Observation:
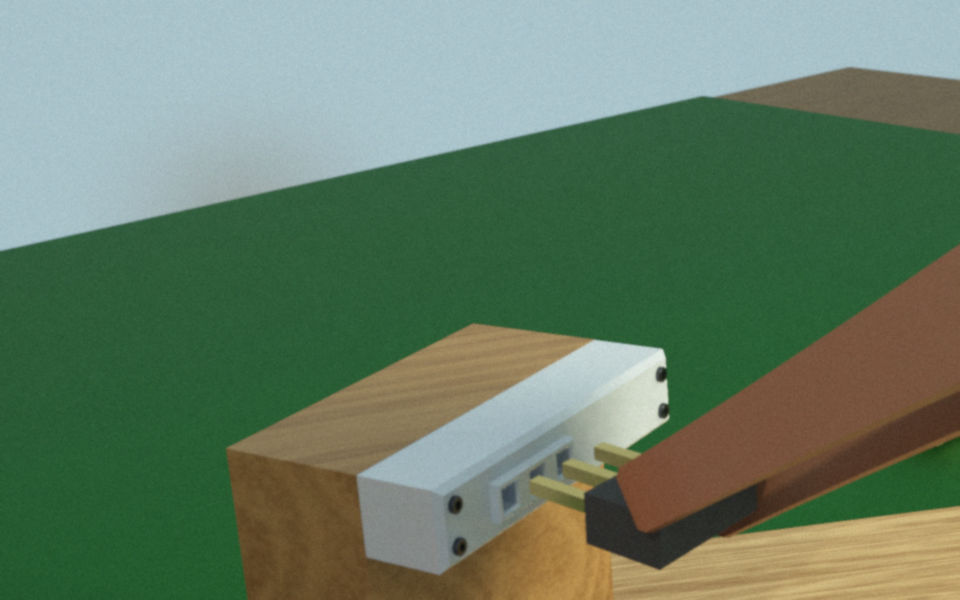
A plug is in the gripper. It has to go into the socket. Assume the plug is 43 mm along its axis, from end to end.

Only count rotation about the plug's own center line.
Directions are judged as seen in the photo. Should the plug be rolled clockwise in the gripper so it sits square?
yes
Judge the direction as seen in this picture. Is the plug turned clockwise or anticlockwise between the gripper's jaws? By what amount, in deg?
27° anticlockwise
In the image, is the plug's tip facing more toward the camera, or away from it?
away
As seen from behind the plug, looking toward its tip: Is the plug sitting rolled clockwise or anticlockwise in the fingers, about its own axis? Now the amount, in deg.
27° anticlockwise
